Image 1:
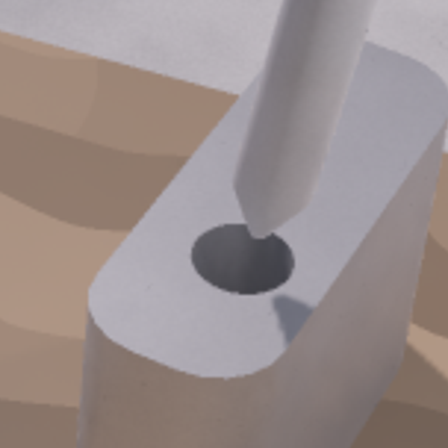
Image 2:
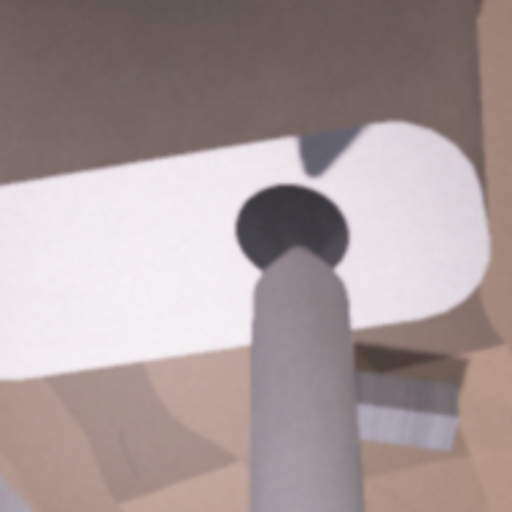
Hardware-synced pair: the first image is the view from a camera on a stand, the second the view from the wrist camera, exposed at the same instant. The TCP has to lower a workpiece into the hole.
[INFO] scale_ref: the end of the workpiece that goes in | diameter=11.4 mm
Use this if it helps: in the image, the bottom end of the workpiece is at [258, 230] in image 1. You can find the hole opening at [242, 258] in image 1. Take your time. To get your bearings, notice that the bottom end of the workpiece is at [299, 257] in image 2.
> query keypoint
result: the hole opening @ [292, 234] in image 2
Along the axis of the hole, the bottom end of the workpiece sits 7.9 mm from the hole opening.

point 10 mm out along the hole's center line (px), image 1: [249, 205]
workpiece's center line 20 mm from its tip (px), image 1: [287, 136]
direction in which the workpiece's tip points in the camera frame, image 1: [-0.20, 0.62, 0.76]
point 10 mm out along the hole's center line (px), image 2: [289, 287]
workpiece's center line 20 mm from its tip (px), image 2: [302, 348]
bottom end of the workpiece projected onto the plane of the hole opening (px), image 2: [301, 215]
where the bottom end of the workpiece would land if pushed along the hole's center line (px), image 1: [253, 272]
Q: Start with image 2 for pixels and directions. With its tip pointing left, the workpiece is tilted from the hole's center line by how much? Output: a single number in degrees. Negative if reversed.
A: 2
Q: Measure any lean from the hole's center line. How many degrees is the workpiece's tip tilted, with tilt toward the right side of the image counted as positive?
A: -2°
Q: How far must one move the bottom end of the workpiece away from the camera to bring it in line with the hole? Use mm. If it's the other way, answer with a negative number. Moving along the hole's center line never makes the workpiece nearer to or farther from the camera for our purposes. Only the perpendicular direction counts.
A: 3
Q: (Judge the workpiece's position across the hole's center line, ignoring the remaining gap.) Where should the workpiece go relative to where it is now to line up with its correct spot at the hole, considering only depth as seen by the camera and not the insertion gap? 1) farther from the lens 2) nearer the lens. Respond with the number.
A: 1
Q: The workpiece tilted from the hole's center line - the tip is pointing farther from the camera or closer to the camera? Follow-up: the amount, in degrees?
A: 10° farther
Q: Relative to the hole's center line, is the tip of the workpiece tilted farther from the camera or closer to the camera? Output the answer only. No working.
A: farther
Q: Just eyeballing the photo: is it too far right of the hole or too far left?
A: It's too far right.
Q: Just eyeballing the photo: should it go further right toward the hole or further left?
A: It should go further left.
